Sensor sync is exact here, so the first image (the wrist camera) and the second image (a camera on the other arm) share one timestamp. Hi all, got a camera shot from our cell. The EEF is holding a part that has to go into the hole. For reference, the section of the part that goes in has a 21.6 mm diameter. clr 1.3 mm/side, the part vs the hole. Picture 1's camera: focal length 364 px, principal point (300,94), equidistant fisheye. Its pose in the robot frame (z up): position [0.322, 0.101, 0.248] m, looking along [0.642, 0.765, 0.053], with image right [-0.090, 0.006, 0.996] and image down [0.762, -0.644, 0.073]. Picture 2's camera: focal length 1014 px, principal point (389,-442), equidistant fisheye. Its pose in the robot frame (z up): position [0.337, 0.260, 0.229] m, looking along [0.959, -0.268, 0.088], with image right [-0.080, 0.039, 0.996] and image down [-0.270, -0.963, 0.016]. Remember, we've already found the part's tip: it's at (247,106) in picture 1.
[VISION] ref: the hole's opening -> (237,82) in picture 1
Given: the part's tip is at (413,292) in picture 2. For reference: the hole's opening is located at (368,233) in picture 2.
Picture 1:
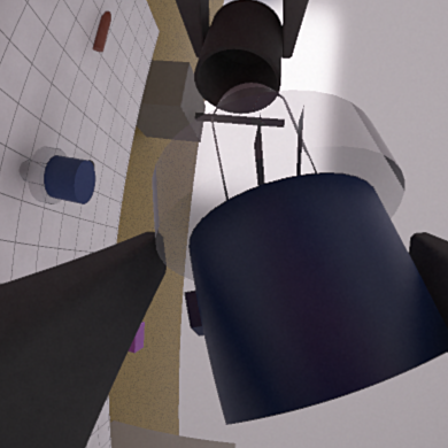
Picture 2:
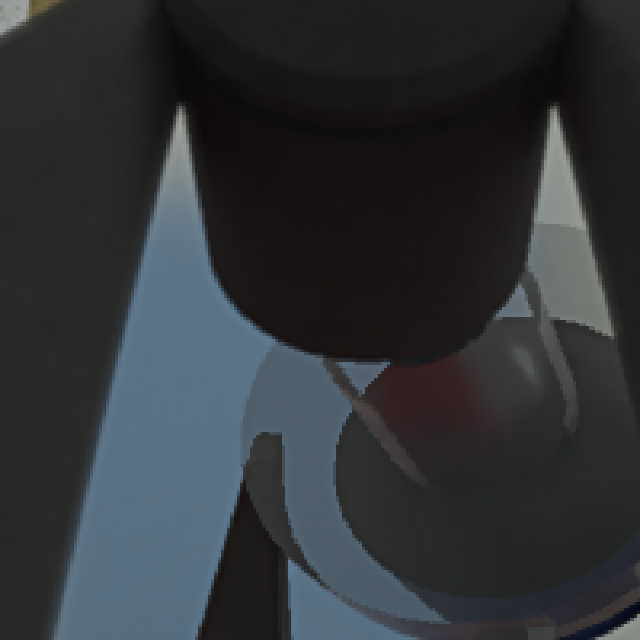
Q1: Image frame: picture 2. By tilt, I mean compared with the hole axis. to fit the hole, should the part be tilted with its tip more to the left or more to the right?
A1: right
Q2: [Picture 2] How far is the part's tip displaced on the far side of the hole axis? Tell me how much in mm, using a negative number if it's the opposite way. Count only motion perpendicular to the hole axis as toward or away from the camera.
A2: 0.5
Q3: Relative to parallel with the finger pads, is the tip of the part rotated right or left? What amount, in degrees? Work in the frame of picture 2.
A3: Left, 16°
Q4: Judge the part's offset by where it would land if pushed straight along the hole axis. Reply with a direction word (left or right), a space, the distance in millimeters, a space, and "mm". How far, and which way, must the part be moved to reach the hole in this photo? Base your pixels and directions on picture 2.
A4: left 4.1 mm
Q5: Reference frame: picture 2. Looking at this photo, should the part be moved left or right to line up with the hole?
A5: It should be moved left.
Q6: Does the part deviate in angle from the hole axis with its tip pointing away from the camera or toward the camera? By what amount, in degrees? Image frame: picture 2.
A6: Toward, 1°
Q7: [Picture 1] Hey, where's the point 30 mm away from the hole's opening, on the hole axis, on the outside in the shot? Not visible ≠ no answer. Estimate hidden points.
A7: (224,159)
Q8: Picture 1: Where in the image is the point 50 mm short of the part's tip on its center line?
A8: (299,271)
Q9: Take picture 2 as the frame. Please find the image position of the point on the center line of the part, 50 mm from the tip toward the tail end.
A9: (514,473)
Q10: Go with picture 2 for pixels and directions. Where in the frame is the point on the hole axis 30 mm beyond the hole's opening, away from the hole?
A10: (369,388)
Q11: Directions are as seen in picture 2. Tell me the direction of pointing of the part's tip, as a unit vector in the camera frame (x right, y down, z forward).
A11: [-0.26, -0.93, -0.27]
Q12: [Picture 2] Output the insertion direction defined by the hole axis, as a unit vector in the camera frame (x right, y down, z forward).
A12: [0.01, -0.96, -0.27]
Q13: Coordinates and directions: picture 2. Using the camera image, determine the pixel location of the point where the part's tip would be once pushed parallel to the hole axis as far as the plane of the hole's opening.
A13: (416,229)
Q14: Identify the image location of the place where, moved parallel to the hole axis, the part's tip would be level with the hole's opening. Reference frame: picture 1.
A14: (250,83)
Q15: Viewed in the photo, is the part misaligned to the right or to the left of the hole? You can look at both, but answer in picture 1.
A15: Right
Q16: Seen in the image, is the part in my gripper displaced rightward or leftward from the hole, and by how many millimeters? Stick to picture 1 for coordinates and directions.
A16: Rightward, 4.1 mm
